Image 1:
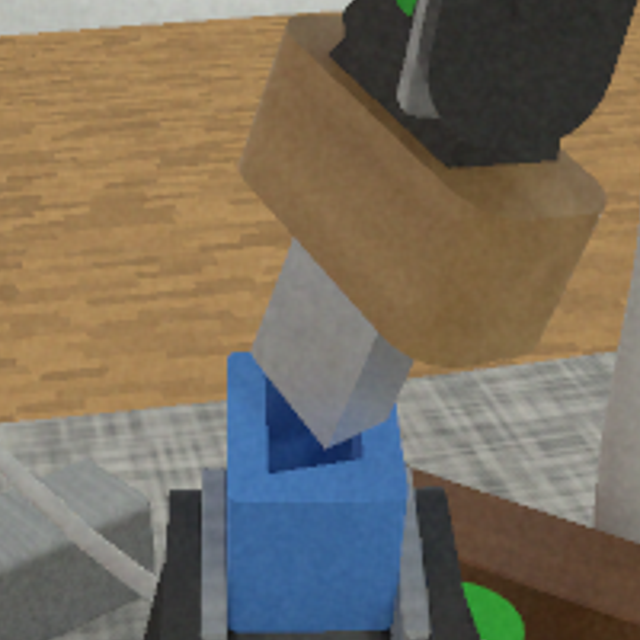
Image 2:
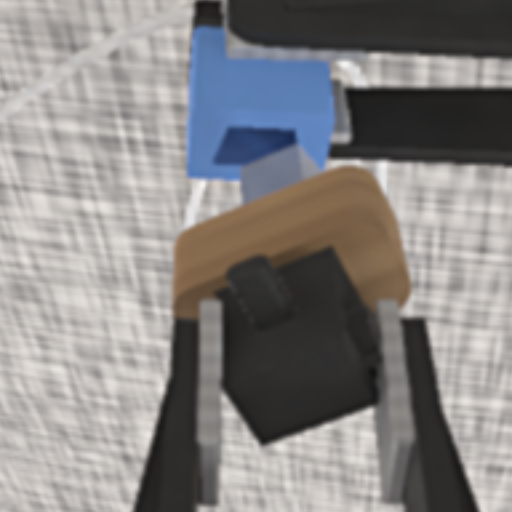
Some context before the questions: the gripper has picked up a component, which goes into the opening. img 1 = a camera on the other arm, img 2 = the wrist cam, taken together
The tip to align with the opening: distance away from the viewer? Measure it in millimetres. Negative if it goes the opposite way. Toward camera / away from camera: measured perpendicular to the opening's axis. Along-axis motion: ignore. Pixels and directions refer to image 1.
2.6

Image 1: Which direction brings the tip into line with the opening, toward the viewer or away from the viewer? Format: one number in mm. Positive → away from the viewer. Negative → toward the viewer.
2.6

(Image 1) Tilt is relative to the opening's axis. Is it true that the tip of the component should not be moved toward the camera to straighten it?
Yes

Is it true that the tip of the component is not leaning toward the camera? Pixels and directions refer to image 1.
No

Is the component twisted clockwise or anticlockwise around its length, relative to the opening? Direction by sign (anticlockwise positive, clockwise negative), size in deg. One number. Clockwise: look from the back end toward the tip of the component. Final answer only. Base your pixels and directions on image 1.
30

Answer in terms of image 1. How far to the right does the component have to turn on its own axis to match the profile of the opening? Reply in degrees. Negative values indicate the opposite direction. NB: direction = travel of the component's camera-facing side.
-30

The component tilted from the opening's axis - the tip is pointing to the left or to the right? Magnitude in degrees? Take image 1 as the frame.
16 degrees left

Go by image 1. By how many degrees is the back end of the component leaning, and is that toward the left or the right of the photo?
16°, toward the right.
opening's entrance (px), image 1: (313, 422)
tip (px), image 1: (322, 395)
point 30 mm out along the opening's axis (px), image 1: (327, 108)
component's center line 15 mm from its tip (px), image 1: (385, 245)
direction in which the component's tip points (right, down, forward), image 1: [-0.28, 0.83, 0.48]
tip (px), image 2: (280, 175)
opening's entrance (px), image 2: (259, 147)
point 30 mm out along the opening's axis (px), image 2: (266, 331)
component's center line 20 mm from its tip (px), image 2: (288, 264)
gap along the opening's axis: 5.2 mm
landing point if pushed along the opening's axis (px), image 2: (278, 146)
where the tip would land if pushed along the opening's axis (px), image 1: (319, 443)

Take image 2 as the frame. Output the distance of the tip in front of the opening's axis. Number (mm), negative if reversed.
0.0

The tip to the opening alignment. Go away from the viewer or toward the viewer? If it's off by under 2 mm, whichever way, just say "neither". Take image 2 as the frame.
neither
